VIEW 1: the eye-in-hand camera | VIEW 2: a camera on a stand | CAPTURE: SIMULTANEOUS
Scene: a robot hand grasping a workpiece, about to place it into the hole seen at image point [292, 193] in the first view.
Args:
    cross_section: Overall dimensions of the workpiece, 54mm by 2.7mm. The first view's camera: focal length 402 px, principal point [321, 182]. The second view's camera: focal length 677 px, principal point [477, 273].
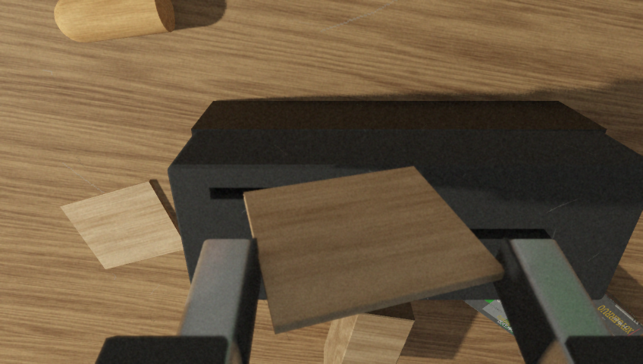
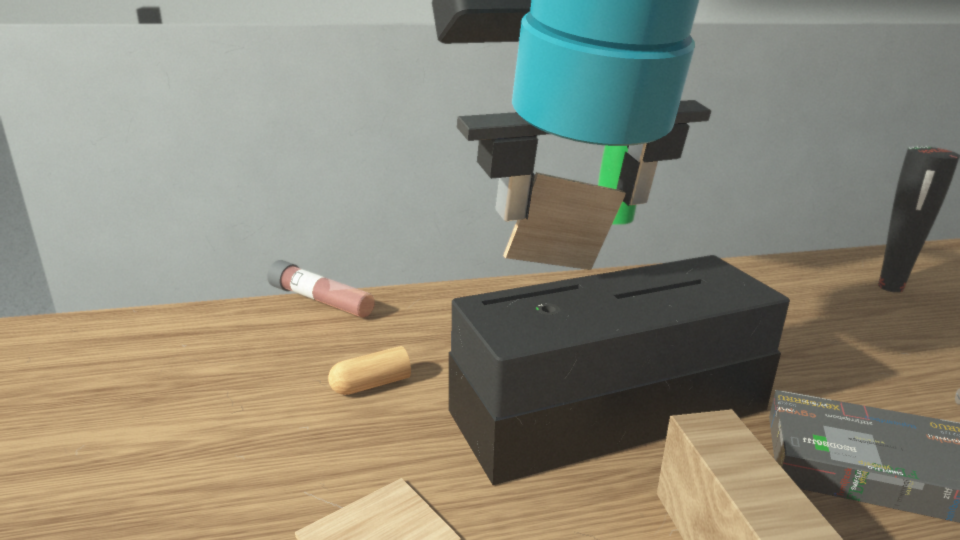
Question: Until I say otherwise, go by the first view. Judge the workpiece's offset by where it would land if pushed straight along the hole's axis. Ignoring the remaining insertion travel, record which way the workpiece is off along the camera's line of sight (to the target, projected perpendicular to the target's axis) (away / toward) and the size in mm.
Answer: Toward, 11 mm

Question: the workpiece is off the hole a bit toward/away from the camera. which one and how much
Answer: toward, 11 mm

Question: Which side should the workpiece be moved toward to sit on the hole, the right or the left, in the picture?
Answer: left

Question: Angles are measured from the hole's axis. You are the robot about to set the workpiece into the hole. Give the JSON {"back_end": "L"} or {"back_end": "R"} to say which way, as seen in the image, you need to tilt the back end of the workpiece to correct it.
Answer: {"back_end": "L"}

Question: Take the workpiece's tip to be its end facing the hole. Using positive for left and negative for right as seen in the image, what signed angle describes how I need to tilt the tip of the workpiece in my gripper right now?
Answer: -17°

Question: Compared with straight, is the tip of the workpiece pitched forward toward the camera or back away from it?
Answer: The tip is pitched forward toward the camera.

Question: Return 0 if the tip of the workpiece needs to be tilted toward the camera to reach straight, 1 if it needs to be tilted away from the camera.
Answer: 1

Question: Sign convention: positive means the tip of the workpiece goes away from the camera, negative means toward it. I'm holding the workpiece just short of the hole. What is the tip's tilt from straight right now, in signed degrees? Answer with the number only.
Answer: -6
